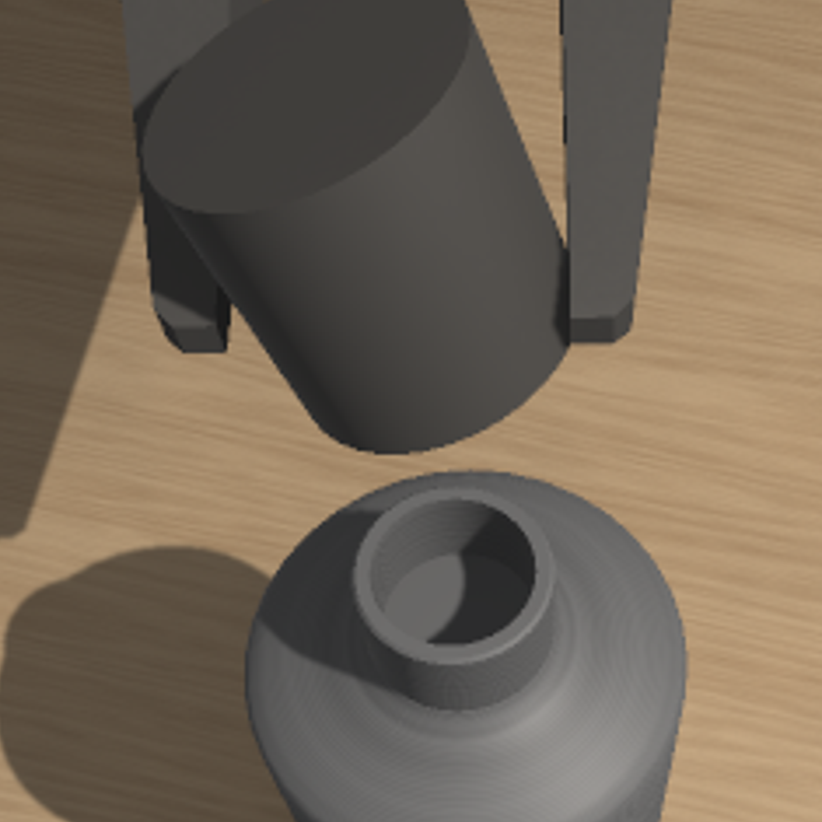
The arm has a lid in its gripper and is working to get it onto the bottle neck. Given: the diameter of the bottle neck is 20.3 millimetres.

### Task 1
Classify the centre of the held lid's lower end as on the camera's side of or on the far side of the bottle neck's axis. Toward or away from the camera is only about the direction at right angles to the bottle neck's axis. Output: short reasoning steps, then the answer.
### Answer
Lower end at (439, 338), bottle neck at (452, 570)
Gap along the axis ≈ 28.8 mm
Pushed straight on, it lands at (461, 518)
Its miss has a component of 51.1 px away from the camera
Scale that way ≈ 8.68 px/mm
Offset = 51.1 / 8.68 = 5.9 mm
=> far side
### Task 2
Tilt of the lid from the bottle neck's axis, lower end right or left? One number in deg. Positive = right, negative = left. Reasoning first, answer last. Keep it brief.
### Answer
Lower end at (439, 338)
20 mm back along its center line: (333, 142)
If it were straight, that would be at (417, 158)
The difference has a component of 81.8 px left
At about 14.18 px/mm, that's 81.8 / 14.18 = 5.8 mm
Its back end leans asin(5.8 / 20) = 17° that way, so its lower end points right
=> 17
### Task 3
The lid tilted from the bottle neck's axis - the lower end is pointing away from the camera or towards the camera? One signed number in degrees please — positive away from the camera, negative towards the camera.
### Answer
-11
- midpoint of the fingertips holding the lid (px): (395, 335)
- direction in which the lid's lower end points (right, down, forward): [0.33, 0.51, 0.80]
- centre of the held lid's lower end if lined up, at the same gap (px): (428, 399)
